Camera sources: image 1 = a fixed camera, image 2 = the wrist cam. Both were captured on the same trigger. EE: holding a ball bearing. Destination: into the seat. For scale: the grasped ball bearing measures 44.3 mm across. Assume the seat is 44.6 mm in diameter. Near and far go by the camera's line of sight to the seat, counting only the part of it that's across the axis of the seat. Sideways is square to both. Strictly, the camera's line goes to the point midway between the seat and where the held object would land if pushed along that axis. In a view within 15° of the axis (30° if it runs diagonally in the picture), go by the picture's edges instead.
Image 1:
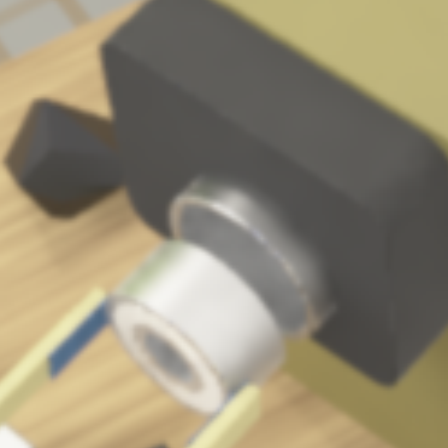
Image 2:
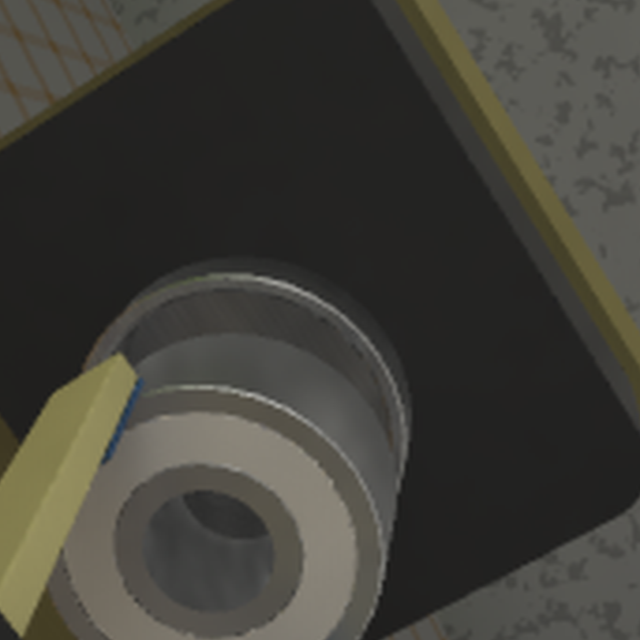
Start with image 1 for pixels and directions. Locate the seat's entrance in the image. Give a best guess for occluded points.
[240, 270]
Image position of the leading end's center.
[220, 304]
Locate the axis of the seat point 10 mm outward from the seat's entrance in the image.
[215, 296]
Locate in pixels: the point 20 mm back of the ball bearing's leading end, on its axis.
[169, 356]
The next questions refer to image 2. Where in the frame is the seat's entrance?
[237, 437]
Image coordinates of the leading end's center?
[239, 484]
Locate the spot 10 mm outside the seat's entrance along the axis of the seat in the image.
[223, 465]
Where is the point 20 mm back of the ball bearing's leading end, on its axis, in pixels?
[209, 550]
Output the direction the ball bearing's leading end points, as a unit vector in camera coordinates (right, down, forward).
[0.09, -0.25, 0.96]
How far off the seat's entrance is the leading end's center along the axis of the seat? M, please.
0.012 m
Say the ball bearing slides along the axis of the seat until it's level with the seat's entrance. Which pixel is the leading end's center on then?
[254, 451]
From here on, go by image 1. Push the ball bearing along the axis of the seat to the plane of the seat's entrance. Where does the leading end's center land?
[249, 274]
